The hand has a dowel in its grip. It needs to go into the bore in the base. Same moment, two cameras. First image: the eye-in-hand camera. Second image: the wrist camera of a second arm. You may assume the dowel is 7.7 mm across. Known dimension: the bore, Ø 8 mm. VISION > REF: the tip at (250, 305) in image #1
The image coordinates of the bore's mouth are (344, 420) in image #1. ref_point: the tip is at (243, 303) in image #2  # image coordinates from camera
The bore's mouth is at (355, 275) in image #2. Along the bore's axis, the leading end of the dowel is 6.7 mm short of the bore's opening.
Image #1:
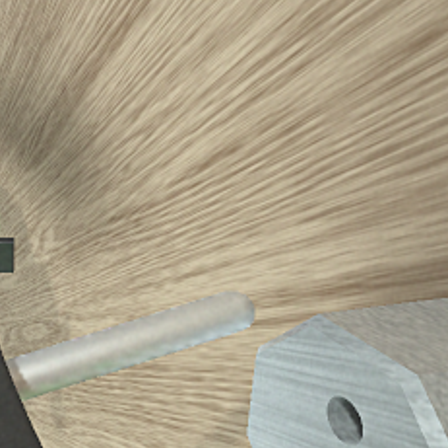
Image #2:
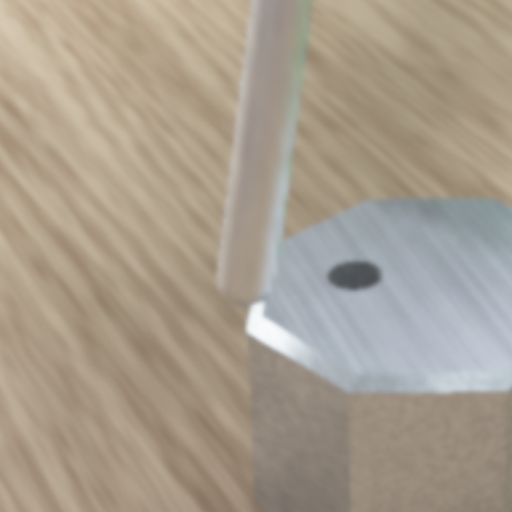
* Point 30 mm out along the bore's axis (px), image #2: (352, 85)
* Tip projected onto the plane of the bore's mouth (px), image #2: (244, 346)
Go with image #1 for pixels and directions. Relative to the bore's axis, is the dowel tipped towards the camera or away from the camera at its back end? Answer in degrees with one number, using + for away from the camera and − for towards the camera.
-1
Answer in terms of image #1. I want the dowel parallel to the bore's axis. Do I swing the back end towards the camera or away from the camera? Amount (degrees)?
Away, 1°
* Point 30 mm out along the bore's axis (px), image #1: (168, 443)
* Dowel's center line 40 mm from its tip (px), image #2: (280, 17)
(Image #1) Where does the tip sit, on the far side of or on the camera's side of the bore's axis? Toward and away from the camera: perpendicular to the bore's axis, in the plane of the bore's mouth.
Far side
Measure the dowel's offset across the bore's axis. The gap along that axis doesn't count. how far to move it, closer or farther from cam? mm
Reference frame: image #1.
closer, 6.7 mm
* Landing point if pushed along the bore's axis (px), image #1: (285, 301)
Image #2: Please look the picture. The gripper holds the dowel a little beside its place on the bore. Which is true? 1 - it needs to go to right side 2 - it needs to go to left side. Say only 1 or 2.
1
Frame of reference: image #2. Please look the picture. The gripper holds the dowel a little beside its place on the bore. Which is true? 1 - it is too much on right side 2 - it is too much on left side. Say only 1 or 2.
2
